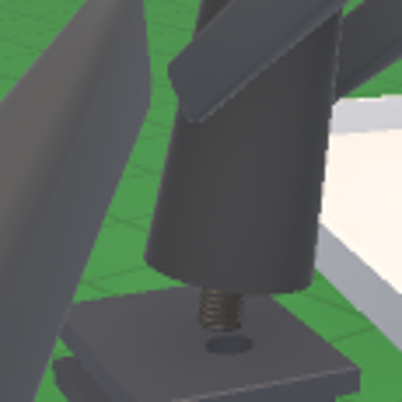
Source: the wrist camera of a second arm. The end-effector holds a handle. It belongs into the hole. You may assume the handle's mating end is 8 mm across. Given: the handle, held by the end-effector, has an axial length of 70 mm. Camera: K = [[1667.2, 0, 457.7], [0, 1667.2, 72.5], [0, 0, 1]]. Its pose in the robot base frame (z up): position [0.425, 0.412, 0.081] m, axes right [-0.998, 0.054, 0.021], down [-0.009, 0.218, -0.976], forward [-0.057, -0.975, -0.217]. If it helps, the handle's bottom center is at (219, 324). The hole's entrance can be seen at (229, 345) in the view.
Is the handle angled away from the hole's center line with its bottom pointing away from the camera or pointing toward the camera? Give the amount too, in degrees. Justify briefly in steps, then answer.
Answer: If it were straight, the handle would be seen about 69° from end-on
It's seen about 72° from end-on
Its tail end leans 72 - 69 = 3° away from the camera, so its bottom points toward the camera
=> toward, 3°

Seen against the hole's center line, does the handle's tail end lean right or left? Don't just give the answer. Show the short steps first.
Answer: Bottom at (219, 324)
30 mm back along its center line: (247, 155)
If it were straight, that would be at (217, 155)
The difference has a component of 30.0 px right
At about 5.99 px/mm, that's 30.0 / 5.99 = 5.0 mm
Its tail end leans asin(5.0 / 30) = 10° that way, so its bottom points left
=> right

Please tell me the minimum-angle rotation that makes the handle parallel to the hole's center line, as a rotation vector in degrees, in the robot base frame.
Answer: [-3, 9, 0]

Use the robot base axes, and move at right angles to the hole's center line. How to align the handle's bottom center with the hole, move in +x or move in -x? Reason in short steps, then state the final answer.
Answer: Move right ≈ 1.7 mm, along [-1.00, -0.09, 0.00]
Move away from the camera ≈ -4.7 mm, along [0.09, -1.00, 0.00]
x: 1.7 × -1.0 + -4.7 × 0.09 = -2.1 mm
=> -x

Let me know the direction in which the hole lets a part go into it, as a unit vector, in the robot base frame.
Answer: [0.00, 0.00, -1.00]

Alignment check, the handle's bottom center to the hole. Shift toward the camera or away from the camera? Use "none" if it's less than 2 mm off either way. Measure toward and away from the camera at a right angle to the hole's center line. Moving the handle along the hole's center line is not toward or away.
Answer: toward

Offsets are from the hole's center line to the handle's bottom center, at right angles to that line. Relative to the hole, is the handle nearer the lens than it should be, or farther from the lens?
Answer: Farther

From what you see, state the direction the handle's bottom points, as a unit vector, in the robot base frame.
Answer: [0.16, 0.06, -0.98]
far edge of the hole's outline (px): (229, 335)
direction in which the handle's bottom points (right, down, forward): [-0.18, 0.97, 0.15]
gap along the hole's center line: 2.0 mm
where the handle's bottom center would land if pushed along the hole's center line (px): (219, 335)
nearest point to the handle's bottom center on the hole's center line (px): (229, 333)
